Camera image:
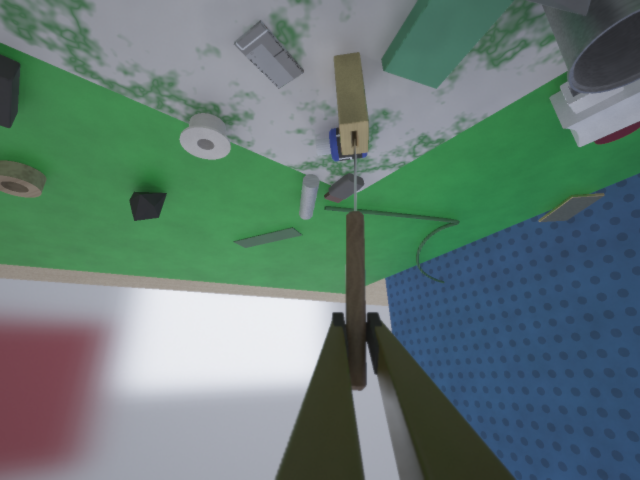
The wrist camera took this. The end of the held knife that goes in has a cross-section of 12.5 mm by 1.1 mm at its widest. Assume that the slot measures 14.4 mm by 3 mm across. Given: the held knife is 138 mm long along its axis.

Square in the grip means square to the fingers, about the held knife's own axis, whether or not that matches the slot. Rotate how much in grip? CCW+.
-9°

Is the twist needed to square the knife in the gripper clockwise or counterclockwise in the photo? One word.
clockwise

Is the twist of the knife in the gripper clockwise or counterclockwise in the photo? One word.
counterclockwise

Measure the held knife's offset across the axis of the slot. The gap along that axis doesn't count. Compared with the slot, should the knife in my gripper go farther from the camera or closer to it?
It should go closer to the camera.

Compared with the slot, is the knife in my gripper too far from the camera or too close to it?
It's too far from the camera.

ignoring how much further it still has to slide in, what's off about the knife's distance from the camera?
it's too far

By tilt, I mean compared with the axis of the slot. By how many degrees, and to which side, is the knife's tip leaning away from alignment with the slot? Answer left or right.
5 degrees, right

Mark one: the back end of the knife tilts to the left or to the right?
left

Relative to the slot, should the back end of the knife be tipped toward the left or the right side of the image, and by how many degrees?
Toward the right side, 5 degrees

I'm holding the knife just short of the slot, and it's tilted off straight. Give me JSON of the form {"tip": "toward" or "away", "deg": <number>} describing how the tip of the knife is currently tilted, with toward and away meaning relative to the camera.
{"tip": "toward", "deg": 4}

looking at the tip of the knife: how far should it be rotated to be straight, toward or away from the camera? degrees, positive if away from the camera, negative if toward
+4°

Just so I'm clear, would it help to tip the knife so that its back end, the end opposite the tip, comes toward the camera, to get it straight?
Yes
